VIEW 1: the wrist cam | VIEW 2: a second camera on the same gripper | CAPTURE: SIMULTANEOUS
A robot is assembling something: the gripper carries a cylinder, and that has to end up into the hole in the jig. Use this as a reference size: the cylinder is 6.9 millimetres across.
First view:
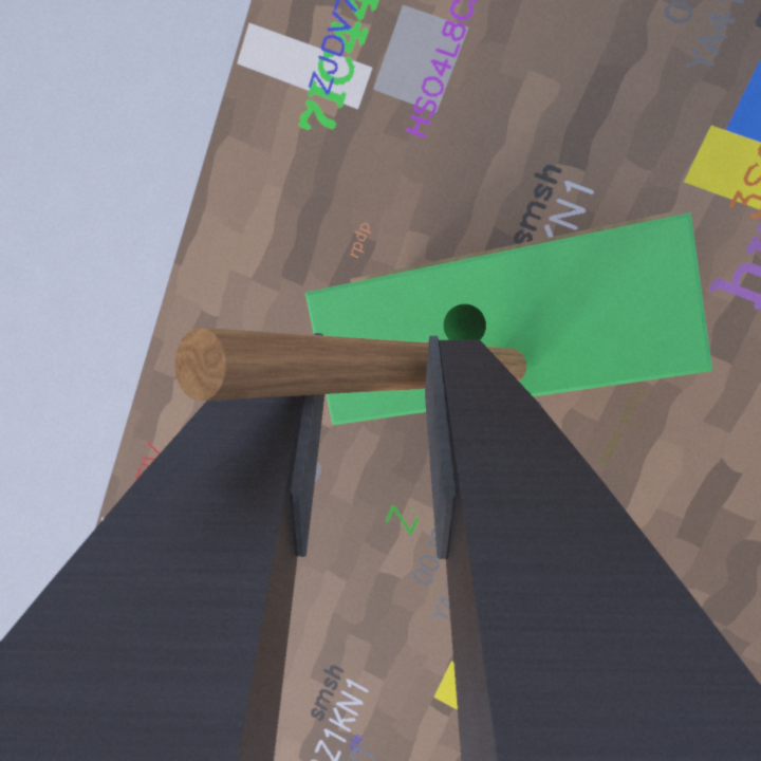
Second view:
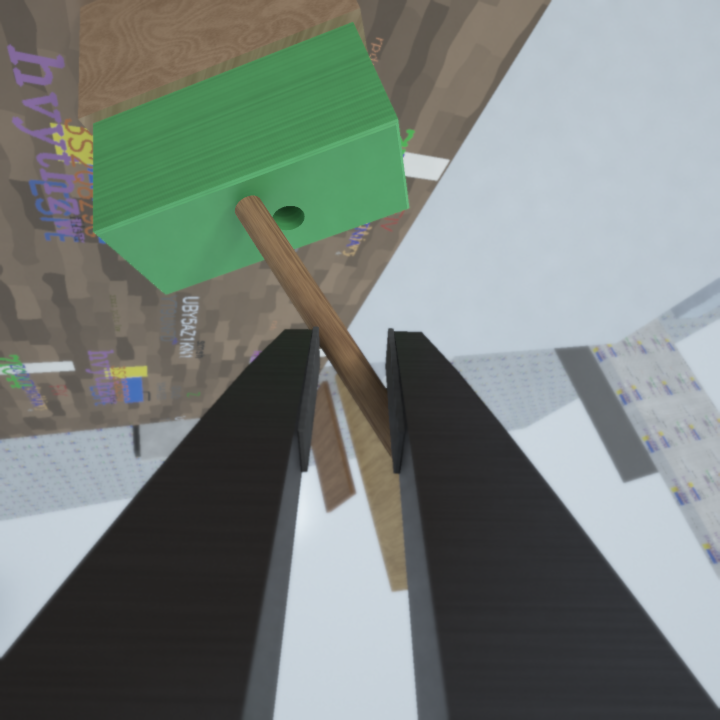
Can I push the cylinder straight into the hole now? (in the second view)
No. Swing the cylinder's rear end 18° to the left and 8° toward the viewer, pivoting on its tip. Move the cylinder 0.009 m to the right and 0.007 m away from the viewer. Then slide it straight in.
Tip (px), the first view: (509, 366)
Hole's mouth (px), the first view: (464, 325)
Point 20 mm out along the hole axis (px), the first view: (446, 335)
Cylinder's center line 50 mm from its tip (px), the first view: (361, 365)
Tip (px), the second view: (248, 207)
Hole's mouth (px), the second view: (288, 218)
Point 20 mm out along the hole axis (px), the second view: (304, 280)
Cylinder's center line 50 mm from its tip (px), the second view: (361, 380)
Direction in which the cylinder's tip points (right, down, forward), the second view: [-0.53, -0.81, 0.25]
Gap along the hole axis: 0.001 m
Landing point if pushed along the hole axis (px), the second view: (247, 203)
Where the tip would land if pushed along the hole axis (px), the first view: (509, 365)
